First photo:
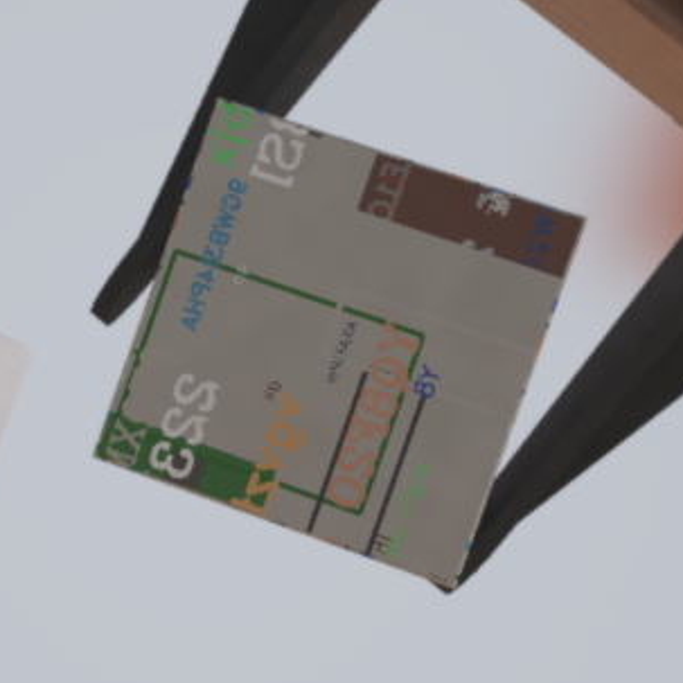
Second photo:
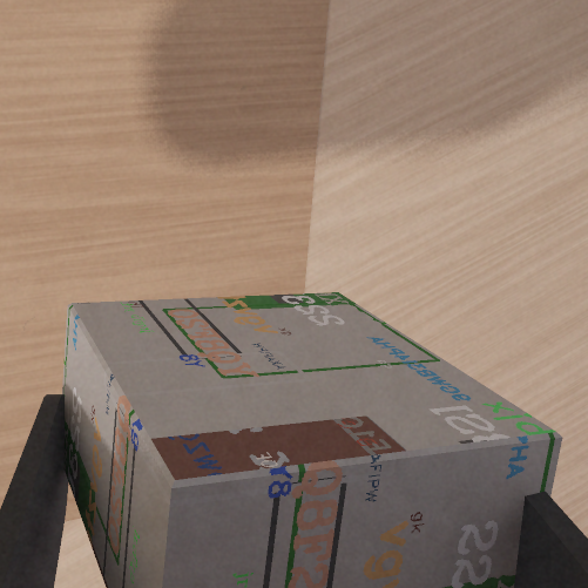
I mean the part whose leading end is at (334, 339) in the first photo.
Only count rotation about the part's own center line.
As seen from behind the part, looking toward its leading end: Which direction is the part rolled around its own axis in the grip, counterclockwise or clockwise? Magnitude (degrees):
19.0° clockwise
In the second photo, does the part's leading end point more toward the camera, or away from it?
Toward
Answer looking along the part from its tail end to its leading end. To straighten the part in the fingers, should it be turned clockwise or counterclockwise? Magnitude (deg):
19.0° counterclockwise
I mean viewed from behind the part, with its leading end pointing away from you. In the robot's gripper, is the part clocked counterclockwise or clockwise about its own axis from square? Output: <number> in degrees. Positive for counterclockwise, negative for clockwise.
-19.0
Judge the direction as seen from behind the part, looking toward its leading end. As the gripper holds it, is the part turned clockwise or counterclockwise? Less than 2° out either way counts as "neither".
Clockwise
